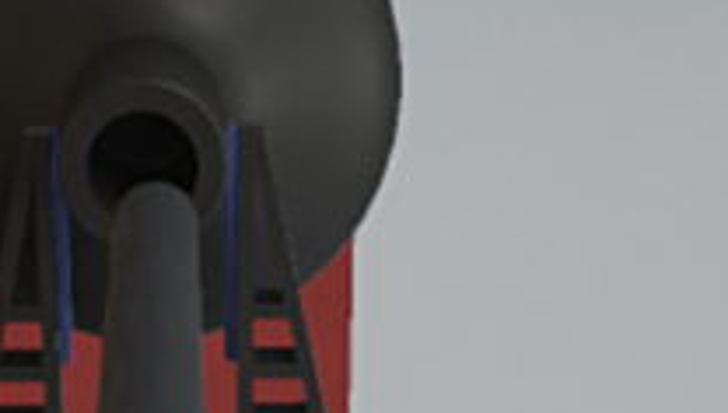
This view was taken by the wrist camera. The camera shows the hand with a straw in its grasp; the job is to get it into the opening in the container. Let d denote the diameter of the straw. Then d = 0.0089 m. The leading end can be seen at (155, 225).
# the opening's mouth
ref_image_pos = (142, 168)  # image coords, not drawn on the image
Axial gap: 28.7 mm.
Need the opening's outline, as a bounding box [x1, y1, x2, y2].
[86, 110, 198, 225]
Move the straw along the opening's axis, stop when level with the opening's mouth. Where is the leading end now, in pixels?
(157, 166)
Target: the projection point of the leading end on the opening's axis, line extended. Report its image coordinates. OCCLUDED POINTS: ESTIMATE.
(139, 227)
